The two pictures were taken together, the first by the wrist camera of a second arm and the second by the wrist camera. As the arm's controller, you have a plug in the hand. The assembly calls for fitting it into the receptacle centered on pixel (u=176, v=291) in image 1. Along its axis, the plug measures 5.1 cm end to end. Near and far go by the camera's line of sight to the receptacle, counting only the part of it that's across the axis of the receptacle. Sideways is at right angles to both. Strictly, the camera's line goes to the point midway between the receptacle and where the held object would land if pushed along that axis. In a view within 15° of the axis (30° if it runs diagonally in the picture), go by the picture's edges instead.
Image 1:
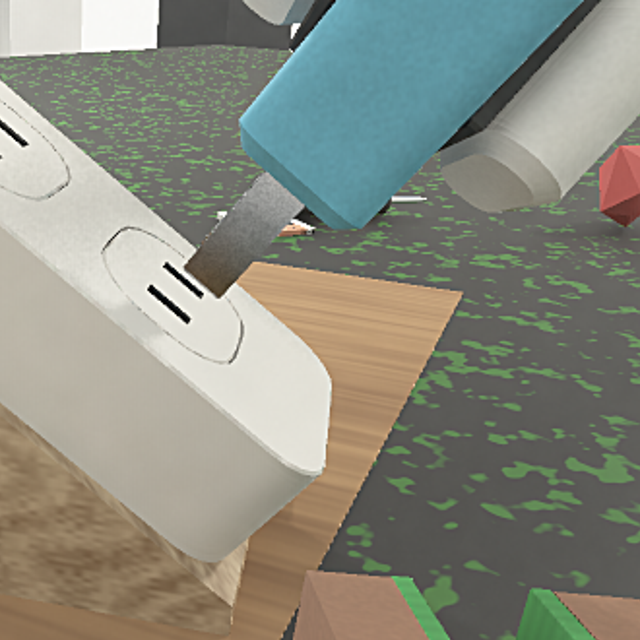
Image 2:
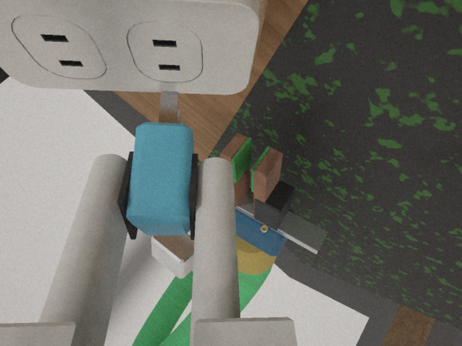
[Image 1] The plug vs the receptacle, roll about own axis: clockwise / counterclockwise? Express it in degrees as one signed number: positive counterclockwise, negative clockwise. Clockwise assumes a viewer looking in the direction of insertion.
-2
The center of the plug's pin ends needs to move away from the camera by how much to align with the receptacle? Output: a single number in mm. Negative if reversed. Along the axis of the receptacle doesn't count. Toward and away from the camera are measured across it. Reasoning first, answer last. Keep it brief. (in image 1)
Image 1: tip at (208, 271), receptacle at (176, 291)
Image 2: tip at (171, 100), receptacle at (167, 56)
Let g be the gap along the axis, d the offset away from image 1's camera, and s the offset to the right in image 1
s ≈ 1.4 mm
In image 1 it looks 4.8 mm out along the axis: 0.95 g + 0.32 d = 4.8
In image 2 it looks 16.4 mm out along the axis: 0.77 g - 0.63 d - 0.08 s = 16.4
Solving: g = 9.8 mm, d = -14.2 mm
So: 14.2
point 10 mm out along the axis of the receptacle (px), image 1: (219, 242)
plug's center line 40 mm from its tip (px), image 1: (439, 11)
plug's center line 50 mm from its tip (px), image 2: (162, 227)
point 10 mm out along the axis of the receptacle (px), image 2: (165, 79)
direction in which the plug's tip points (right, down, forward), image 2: [-0.01, -0.94, 0.34]
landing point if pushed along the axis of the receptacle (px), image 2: (173, 79)
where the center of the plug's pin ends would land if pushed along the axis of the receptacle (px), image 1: (162, 323)
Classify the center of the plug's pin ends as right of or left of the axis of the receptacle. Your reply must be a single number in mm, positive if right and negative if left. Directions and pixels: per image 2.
2.9
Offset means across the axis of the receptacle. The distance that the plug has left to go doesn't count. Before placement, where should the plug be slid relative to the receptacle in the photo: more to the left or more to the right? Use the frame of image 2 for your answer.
It should be slid more to the left.
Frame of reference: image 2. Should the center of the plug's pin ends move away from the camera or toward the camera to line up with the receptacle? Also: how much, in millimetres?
toward, 13.8 mm
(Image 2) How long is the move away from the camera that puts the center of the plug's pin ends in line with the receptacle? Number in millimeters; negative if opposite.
-13.8
